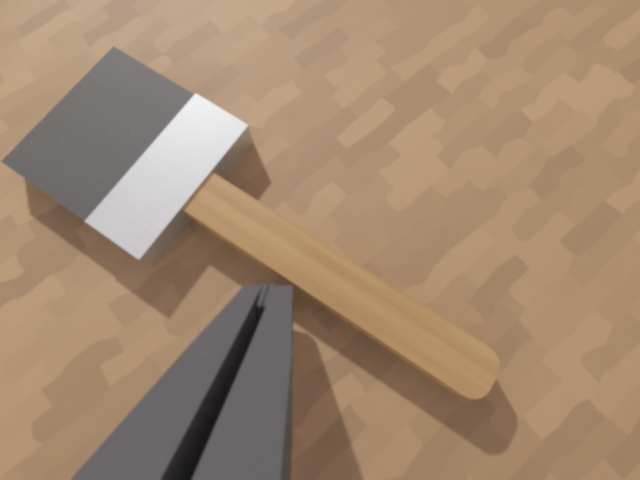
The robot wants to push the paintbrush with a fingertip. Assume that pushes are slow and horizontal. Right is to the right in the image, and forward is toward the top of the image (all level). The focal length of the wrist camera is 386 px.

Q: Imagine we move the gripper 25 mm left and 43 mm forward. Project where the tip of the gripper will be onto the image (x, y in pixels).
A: [208, 191]

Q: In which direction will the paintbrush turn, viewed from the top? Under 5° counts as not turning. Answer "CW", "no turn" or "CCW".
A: CCW
